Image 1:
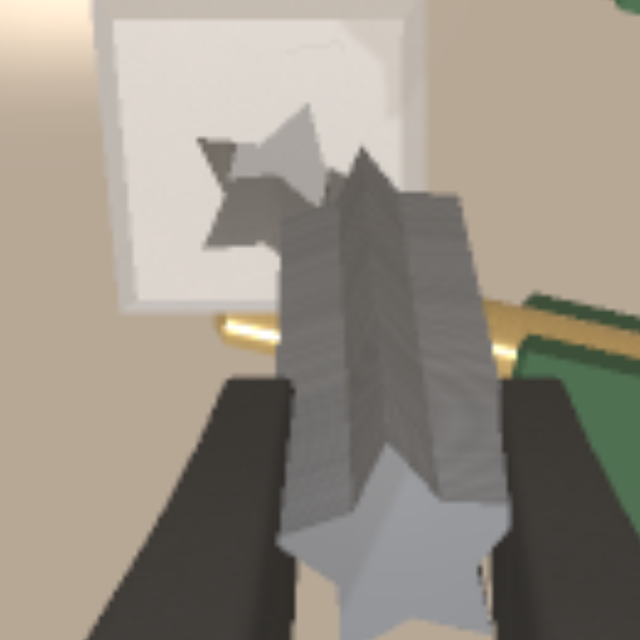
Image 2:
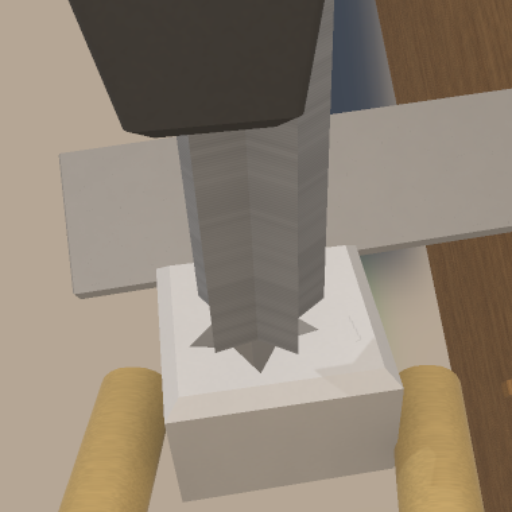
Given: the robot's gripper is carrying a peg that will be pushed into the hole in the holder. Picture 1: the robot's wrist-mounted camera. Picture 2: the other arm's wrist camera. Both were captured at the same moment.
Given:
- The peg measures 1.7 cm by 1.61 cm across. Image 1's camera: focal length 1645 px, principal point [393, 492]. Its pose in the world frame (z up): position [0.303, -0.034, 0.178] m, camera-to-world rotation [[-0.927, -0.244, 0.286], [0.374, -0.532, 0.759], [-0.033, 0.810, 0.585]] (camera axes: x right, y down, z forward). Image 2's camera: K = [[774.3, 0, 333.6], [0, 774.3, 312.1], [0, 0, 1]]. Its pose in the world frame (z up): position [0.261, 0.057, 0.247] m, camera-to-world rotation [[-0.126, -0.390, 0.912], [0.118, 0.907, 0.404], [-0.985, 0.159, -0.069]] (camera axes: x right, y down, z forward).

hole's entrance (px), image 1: [280, 195]
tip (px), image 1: [373, 234]
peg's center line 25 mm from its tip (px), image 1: [384, 348]
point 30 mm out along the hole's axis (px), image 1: [259, 322]
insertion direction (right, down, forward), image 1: [0.00, -0.52, 0.85]
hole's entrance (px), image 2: [252, 323]
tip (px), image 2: [260, 311]
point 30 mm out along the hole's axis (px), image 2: [237, 155]
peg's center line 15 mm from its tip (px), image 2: [255, 226]
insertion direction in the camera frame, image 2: [-0.01, 0.71, 0.71]
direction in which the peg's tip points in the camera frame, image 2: [-0.03, 0.68, 0.74]
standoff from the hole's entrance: 11.8 mm
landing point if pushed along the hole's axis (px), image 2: [264, 370]
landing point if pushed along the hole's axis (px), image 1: [374, 189]

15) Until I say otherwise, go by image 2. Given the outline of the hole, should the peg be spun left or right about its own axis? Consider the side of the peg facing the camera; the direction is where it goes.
left

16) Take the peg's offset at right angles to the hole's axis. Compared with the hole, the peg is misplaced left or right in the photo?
Right

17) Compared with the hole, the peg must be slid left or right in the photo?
Left

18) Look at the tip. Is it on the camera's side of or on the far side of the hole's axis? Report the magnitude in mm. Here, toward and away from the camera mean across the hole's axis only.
9.6 mm to the camera's side

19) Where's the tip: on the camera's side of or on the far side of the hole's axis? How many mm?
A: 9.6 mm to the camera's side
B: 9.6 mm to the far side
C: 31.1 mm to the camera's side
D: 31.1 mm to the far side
A
